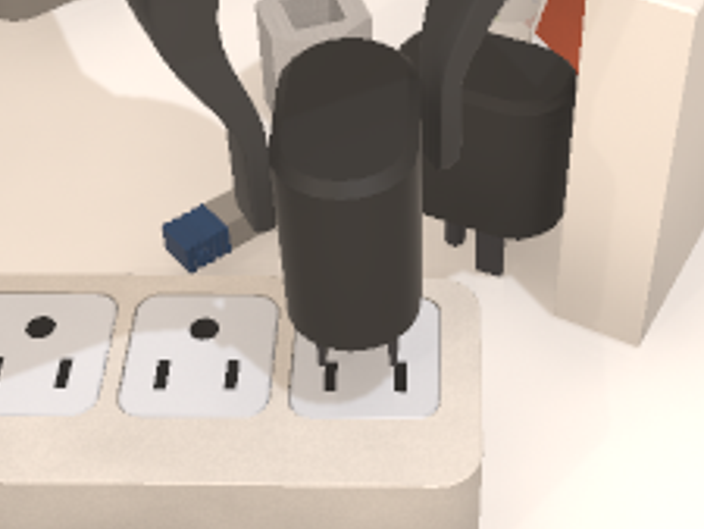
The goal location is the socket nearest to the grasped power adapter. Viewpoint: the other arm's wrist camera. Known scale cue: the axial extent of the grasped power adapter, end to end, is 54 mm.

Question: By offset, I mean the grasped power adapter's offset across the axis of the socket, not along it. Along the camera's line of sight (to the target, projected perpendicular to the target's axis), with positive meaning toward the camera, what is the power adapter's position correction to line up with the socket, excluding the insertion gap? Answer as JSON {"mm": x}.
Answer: {"mm": 2}

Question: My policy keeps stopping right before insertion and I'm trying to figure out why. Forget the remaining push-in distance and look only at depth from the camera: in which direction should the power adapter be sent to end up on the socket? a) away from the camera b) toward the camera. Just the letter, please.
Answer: b

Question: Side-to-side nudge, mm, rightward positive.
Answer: 1 mm

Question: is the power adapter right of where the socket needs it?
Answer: no
